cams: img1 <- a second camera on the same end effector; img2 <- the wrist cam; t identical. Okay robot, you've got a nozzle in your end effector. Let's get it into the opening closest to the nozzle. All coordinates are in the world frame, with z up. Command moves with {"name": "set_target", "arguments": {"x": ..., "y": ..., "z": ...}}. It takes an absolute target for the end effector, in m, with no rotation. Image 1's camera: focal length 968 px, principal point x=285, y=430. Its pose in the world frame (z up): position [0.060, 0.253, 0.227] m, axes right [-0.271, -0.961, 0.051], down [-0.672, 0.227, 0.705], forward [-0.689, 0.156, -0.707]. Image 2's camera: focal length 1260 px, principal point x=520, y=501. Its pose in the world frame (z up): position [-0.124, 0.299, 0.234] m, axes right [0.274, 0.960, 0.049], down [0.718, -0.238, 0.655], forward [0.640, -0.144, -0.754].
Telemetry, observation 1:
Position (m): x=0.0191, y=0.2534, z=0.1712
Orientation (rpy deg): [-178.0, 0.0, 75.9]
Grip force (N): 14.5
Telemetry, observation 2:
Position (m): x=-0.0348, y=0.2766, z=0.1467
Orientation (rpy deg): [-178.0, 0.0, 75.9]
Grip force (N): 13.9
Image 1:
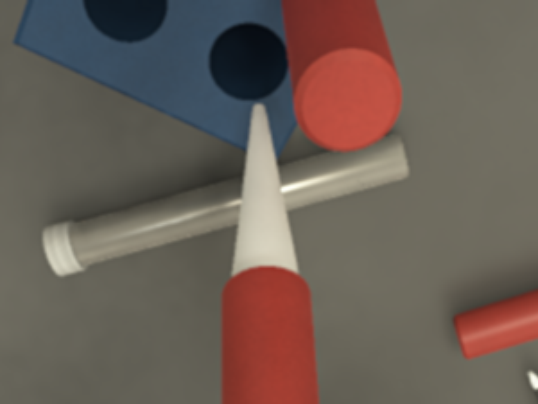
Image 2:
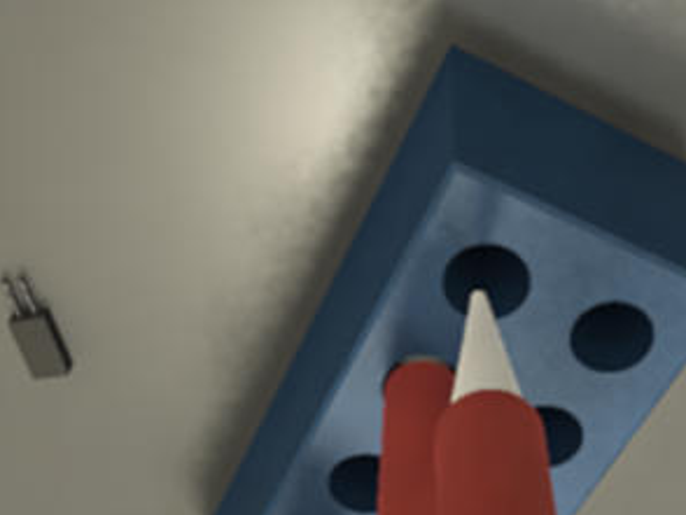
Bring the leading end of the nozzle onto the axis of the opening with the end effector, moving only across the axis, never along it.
{"name": "set_target", "arguments": {"x": -0.0307, "y": 0.2770, "z": 0.1467}}
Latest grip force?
13.9 N
